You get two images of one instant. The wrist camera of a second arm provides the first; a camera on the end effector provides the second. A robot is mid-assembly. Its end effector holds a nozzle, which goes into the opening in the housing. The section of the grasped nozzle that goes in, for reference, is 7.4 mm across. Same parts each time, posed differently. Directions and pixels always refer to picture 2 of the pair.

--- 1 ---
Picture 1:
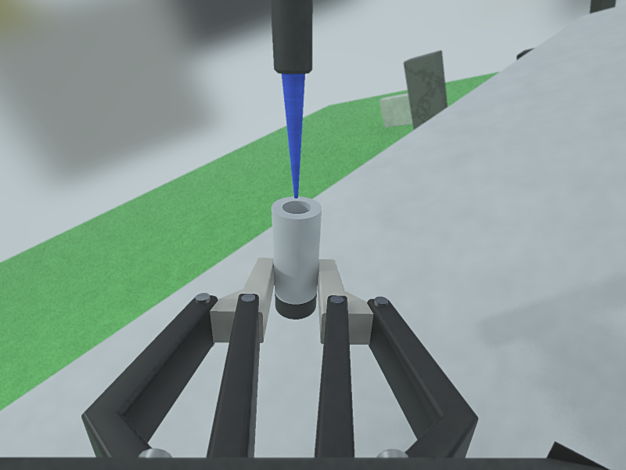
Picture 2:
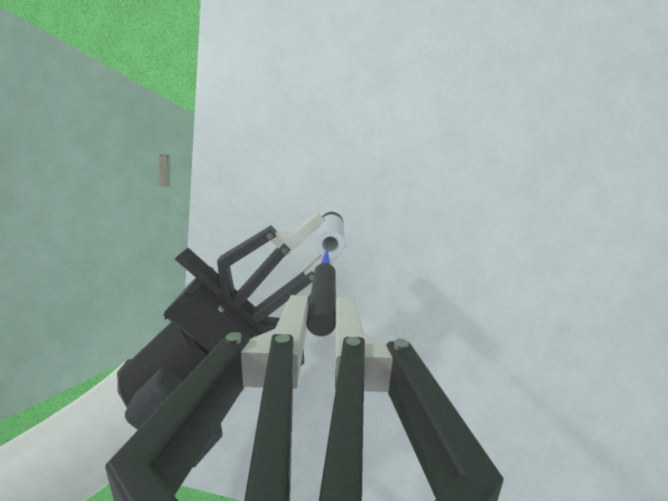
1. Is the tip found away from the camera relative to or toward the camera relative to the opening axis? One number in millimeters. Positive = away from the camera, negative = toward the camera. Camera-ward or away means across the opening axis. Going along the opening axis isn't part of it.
2.0
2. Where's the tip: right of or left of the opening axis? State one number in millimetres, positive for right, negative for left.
-2.2
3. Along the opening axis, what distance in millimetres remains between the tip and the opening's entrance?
5.4 mm

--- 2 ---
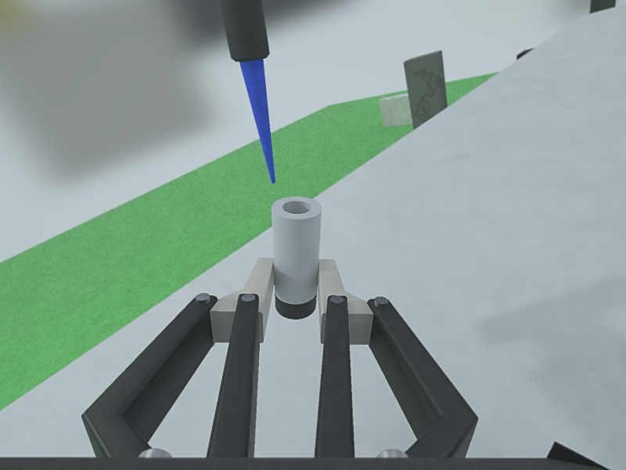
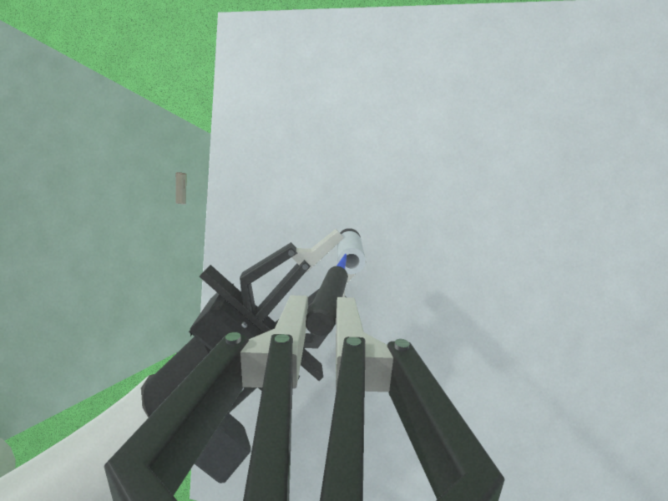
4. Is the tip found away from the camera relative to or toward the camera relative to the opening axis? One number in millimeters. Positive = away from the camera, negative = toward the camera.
-8.6
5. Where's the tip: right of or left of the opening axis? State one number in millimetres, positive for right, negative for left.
-3.6
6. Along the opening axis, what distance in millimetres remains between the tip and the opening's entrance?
8.9 mm

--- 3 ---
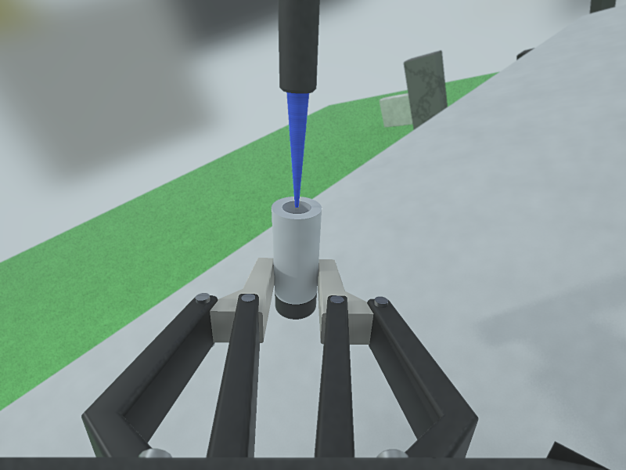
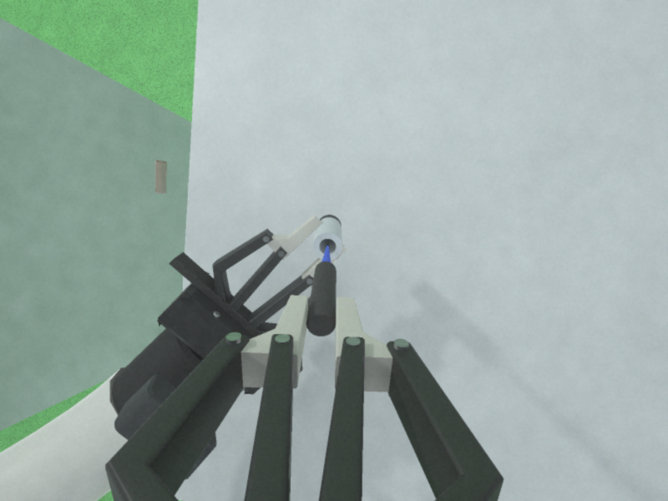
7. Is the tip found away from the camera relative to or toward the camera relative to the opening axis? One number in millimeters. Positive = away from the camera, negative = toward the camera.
0.0
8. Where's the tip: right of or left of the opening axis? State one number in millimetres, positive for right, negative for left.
0.0
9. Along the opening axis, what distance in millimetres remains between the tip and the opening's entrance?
0.2 mm
